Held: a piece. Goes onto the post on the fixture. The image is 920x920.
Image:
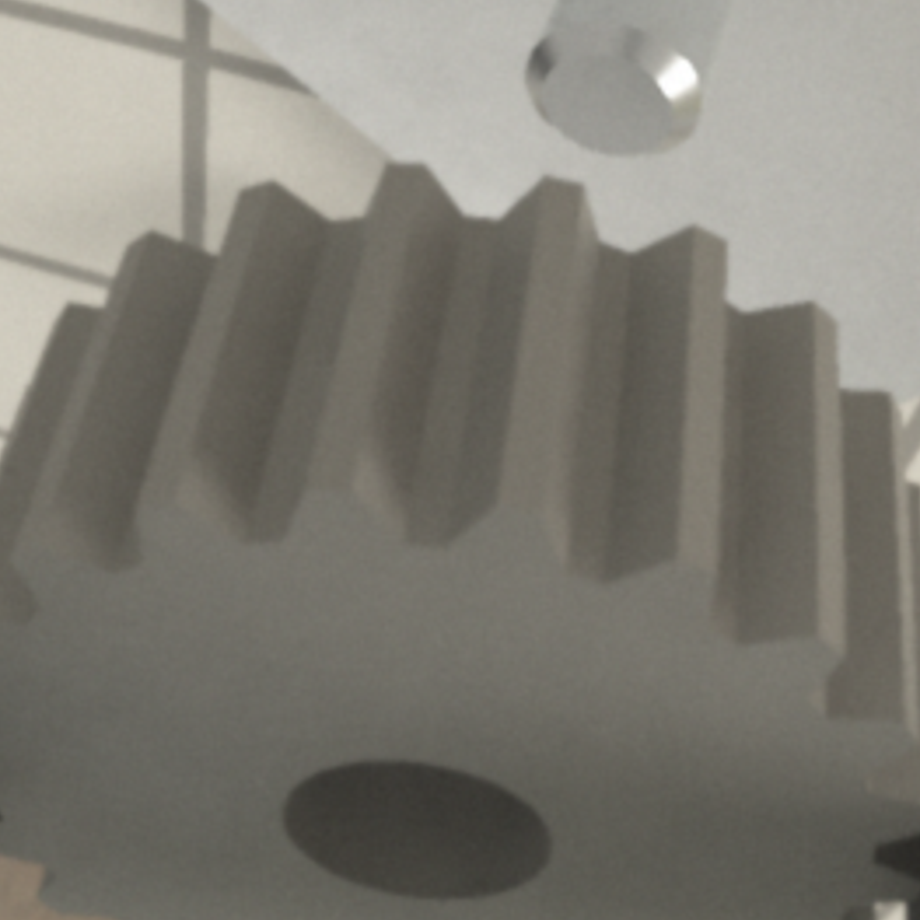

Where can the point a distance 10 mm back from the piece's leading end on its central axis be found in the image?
(441, 671)
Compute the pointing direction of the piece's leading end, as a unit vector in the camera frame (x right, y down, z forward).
[0.10, -0.82, 0.56]
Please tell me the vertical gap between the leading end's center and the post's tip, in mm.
35.2
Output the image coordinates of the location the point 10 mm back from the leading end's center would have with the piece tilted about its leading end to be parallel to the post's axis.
(410, 676)
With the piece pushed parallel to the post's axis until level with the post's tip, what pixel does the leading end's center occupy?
(613, 114)
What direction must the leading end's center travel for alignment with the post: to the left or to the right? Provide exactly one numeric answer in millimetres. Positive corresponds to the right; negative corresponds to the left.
-0.6
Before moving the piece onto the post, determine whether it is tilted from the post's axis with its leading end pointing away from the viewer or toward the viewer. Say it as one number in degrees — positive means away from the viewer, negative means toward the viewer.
+8.1
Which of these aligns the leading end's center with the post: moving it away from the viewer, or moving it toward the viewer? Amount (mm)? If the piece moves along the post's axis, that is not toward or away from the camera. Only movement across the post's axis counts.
0.5 mm toward
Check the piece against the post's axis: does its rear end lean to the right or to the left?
Right
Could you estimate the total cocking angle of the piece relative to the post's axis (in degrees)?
11.5
